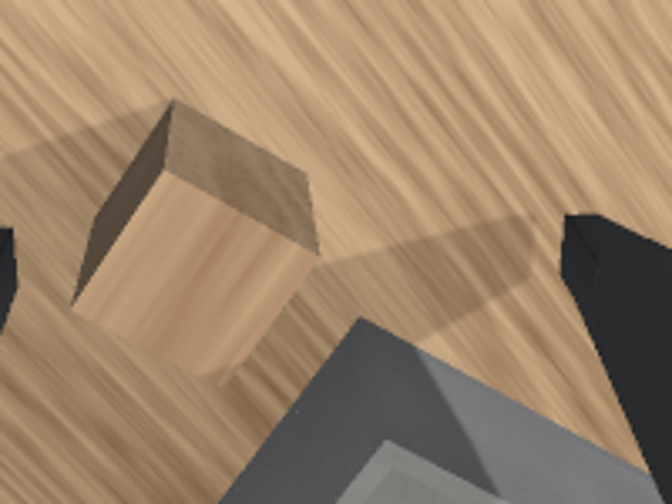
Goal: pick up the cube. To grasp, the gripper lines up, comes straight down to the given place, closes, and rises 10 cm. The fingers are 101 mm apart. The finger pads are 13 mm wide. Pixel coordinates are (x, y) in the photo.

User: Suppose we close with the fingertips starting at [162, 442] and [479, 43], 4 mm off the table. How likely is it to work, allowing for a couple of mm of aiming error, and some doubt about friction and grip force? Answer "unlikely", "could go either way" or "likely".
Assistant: could go either way
